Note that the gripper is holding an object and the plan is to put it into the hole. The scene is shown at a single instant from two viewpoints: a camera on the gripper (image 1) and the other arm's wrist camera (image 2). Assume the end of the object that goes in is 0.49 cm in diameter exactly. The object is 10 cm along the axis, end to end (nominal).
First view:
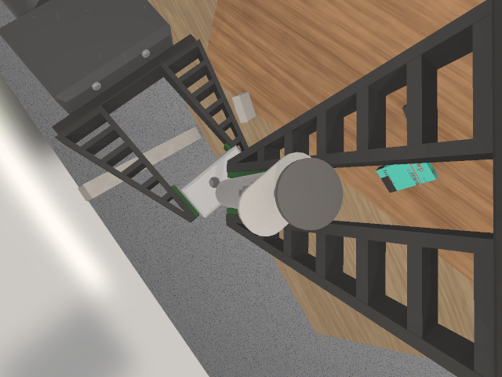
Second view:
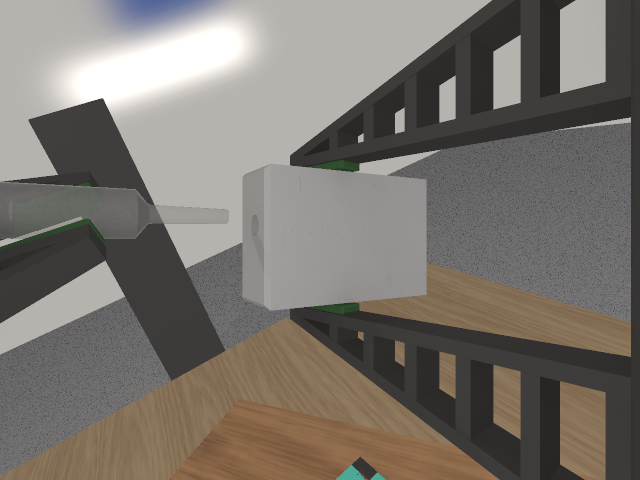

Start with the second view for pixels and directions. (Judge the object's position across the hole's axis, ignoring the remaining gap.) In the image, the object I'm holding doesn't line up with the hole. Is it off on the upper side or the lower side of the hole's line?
upper
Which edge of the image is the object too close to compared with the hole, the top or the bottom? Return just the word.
top
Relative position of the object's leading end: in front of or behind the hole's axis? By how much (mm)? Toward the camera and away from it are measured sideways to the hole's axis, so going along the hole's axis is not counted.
behind, 5.2 mm
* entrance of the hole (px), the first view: [214, 182]
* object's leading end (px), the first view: [219, 192]
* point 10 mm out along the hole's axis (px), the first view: [217, 181]
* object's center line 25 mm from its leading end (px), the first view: [229, 192]
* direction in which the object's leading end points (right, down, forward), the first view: [-0.27, 0.02, 0.96]
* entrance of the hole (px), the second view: [254, 225]
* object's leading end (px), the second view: [227, 216]
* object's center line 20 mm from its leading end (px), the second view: [150, 214]
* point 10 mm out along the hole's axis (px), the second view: [219, 224]
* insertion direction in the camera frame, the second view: [0.87, 0.00, 0.50]
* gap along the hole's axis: 6.3 mm
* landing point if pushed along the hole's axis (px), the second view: [248, 216]
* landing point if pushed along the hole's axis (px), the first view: [216, 192]
